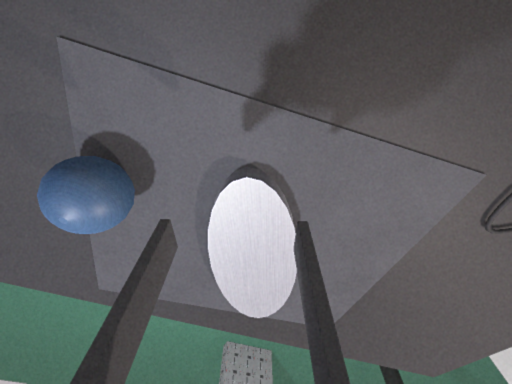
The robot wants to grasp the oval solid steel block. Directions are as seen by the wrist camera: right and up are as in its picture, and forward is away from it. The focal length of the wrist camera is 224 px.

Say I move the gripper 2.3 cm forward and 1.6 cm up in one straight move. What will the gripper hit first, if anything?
Nothing

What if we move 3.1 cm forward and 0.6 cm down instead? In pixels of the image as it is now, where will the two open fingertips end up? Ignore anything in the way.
[194, 233] and [285, 235]

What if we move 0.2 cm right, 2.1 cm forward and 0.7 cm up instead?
[192, 211] and [291, 213]

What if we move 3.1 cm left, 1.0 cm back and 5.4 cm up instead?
[90, 105] and [222, 106]

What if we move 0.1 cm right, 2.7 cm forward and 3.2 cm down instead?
[193, 278] and [288, 280]

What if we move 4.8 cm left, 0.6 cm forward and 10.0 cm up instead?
[79, 21] and [191, 22]

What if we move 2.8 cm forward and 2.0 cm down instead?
[192, 257] and [286, 259]
